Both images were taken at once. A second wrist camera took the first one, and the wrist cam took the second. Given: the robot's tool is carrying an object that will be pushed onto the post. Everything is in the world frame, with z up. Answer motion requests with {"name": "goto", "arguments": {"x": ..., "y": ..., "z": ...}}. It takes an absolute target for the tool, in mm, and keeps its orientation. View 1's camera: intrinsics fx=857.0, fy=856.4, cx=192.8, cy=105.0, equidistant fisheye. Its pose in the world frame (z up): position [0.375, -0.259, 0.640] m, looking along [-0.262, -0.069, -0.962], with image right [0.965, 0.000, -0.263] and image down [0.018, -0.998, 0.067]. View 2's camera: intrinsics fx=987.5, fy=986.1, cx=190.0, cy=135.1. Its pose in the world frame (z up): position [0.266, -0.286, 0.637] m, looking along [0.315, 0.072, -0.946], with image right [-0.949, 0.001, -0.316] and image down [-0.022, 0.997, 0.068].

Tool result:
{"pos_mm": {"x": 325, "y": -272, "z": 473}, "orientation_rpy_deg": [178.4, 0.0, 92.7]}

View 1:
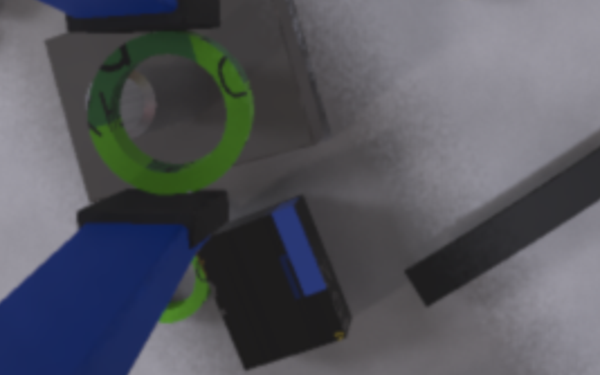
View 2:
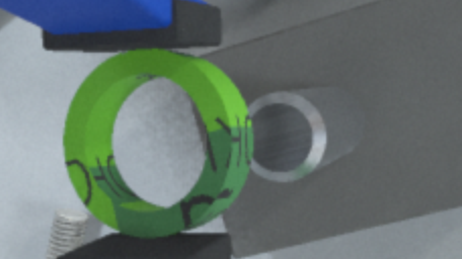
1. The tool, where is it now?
{"x": 325, "y": -272, "z": 473}

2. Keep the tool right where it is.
{"name": "goto", "arguments": {"x": 325, "y": -272, "z": 473}}

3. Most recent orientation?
[178.4, 0.0, 92.7]

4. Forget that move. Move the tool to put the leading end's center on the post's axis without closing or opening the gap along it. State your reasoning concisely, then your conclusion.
Now at {"x": 325, "y": -272, "z": 473}
Move by {"x": -17, "y": 0, "z": 0}
x: 325 - 17 = 308
y: -272 + 0 = -272
z: 473 + 0 = 473
Answer: {"name": "goto", "arguments": {"x": 308, "y": -272, "z": 473}}
